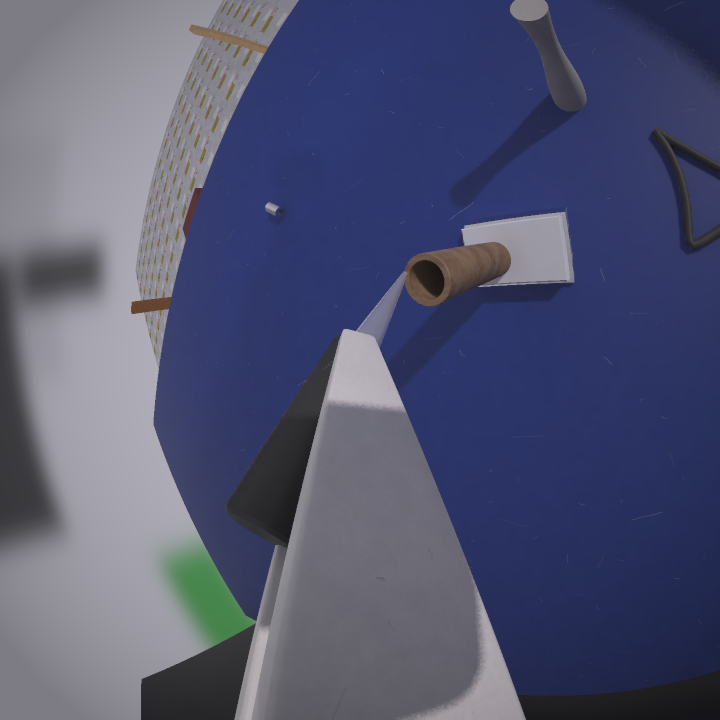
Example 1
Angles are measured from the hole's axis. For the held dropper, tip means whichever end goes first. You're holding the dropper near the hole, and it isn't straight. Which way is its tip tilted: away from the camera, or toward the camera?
away
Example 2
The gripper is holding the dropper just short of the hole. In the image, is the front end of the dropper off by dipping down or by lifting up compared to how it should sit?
up
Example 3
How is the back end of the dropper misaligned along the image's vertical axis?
Tilted down
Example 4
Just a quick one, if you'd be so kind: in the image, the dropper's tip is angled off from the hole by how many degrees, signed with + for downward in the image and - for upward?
-22.3°
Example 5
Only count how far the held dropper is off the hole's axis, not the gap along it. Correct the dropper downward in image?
Yes
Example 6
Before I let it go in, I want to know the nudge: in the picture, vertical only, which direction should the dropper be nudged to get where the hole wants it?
Down
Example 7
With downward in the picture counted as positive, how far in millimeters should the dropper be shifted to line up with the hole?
+5.3 mm
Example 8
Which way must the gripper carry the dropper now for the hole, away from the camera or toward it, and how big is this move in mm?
Toward the camera, 8.8 mm.
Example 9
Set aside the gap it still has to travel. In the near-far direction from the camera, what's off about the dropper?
It's too far from the camera.
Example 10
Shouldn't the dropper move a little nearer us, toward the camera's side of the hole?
Yes
